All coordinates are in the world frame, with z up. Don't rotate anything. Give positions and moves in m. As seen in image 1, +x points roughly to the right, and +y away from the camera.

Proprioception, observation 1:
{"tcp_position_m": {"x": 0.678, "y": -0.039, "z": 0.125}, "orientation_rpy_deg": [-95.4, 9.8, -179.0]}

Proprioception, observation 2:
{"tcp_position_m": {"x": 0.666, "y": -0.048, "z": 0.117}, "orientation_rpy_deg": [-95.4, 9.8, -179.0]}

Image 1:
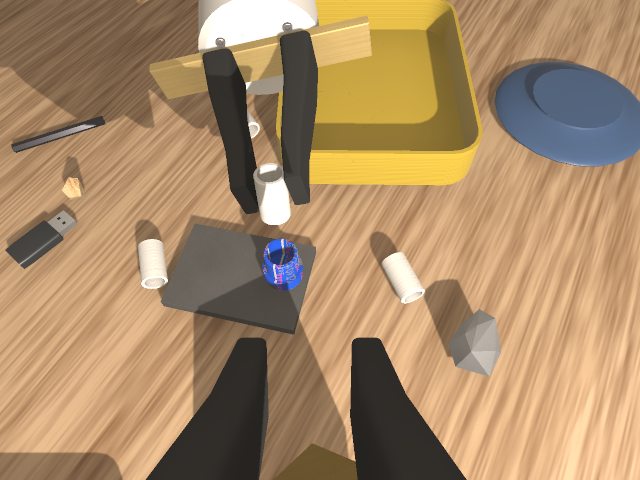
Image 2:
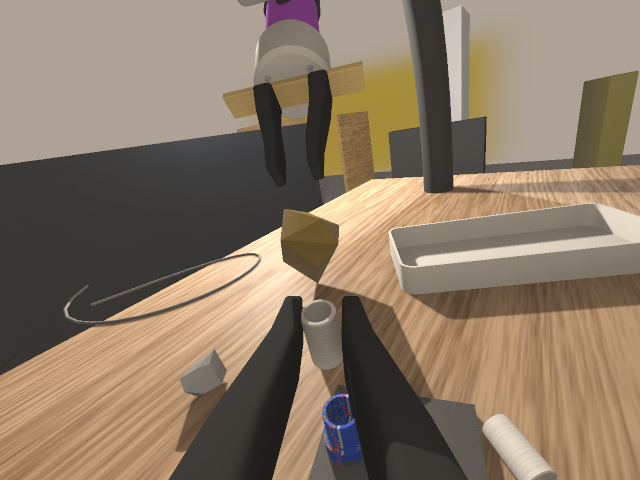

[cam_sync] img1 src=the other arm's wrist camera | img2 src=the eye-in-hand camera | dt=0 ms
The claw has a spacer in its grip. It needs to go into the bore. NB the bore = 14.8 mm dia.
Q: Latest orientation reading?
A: [-95.4, 9.8, -179.0]
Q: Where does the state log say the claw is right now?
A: {"x": 0.666, "y": -0.048, "z": 0.117}
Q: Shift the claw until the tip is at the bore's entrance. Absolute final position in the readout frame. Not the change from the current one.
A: {"x": 0.666, "y": -0.049, "z": 0.082}
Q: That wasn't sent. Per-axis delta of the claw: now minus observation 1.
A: {"x": -0.012, "y": -0.009, "z": -0.008}
